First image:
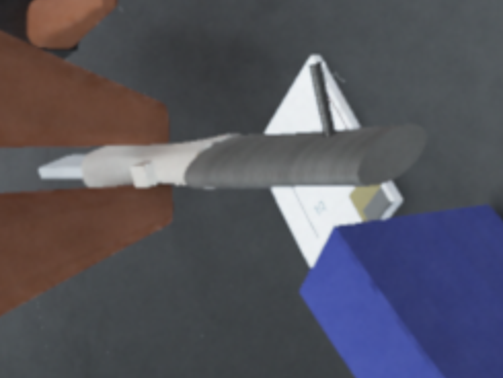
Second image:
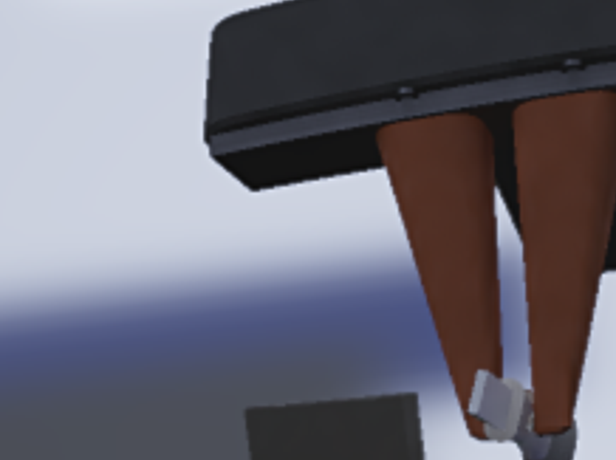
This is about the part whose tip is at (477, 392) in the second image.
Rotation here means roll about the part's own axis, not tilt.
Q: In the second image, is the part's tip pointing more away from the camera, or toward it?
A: toward

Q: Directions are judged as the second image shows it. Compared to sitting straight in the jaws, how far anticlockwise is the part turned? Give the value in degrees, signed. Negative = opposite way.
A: -16.8
